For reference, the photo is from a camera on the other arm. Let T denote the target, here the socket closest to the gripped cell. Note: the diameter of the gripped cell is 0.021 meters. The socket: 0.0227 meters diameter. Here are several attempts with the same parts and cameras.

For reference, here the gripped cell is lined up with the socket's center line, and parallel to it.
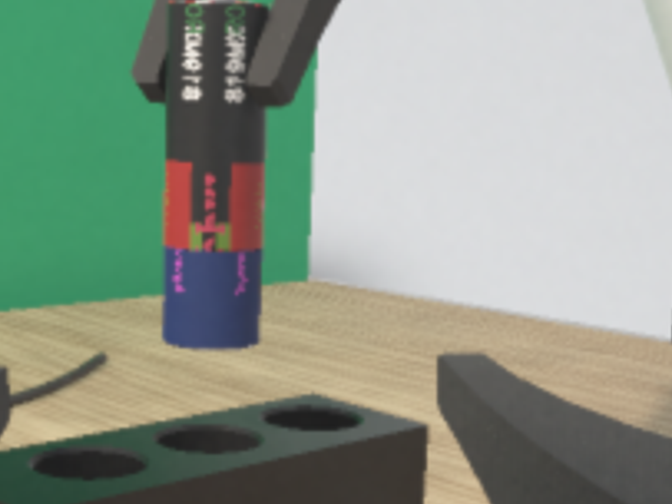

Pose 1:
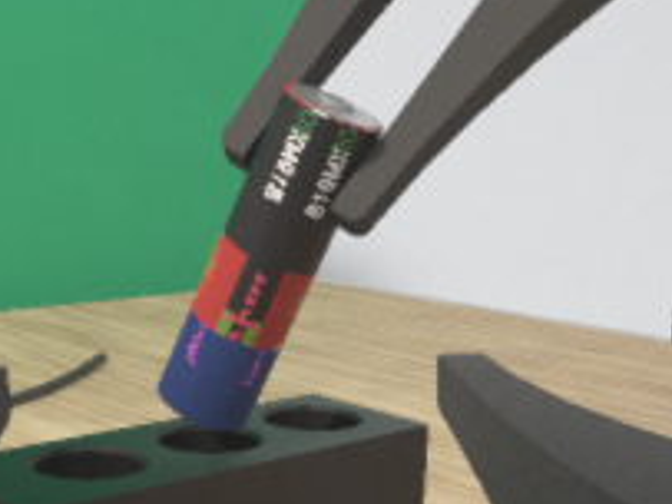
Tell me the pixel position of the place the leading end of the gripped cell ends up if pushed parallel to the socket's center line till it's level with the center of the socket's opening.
(201, 441)

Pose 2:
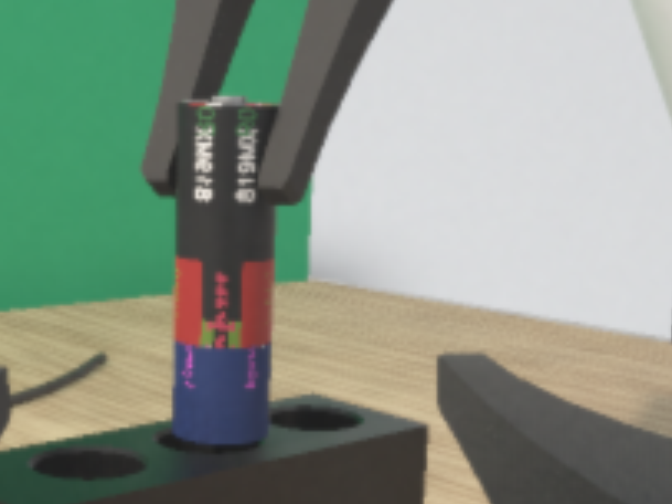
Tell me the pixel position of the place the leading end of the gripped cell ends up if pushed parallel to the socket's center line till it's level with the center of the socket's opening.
(220, 441)

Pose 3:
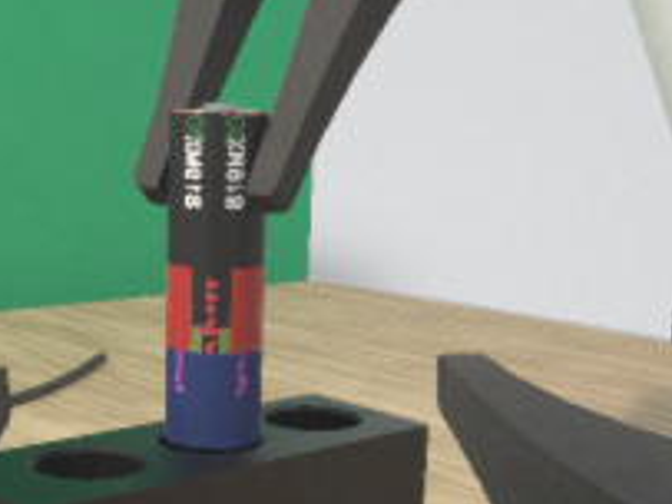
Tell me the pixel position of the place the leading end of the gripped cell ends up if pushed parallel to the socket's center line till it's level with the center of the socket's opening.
(212, 438)

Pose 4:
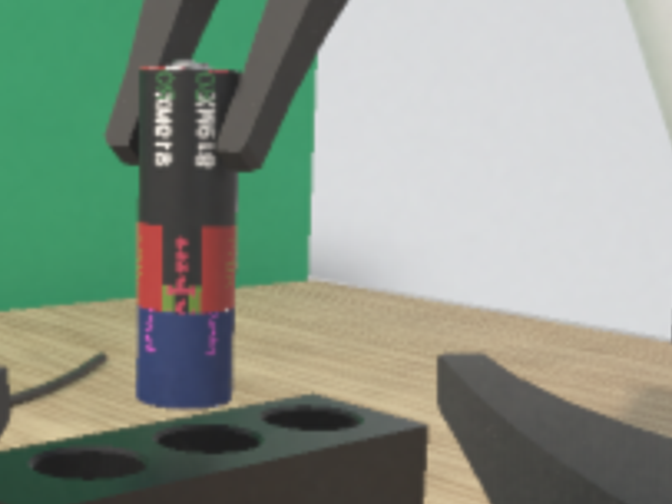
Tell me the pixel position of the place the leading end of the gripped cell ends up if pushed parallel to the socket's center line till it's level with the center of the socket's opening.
(183, 436)

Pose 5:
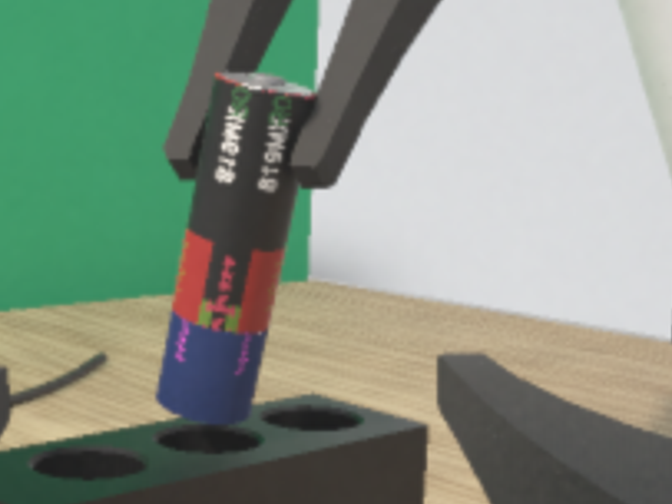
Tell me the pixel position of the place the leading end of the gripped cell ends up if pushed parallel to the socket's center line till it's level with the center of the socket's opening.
(202, 439)

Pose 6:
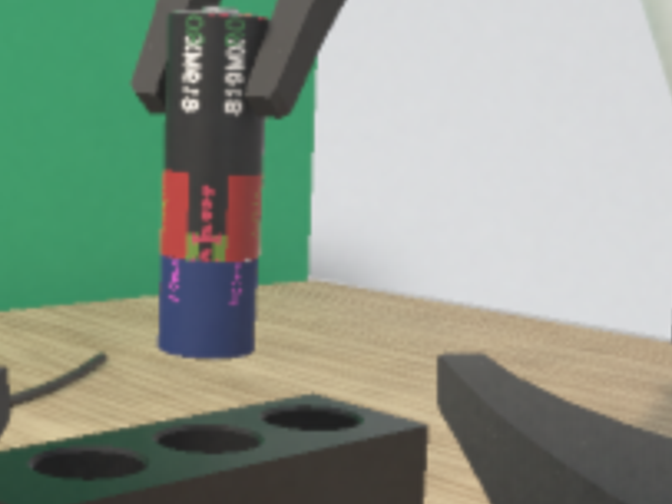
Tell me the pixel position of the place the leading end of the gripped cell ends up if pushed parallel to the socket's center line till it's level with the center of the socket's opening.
(204, 436)

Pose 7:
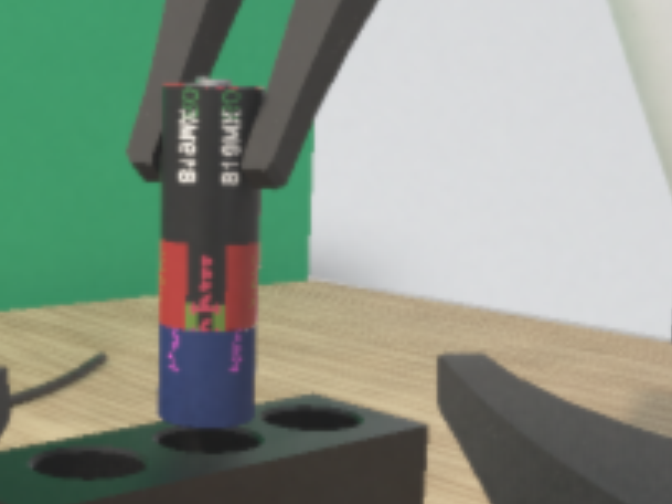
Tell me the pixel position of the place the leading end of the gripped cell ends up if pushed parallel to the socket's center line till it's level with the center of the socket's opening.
(205, 440)
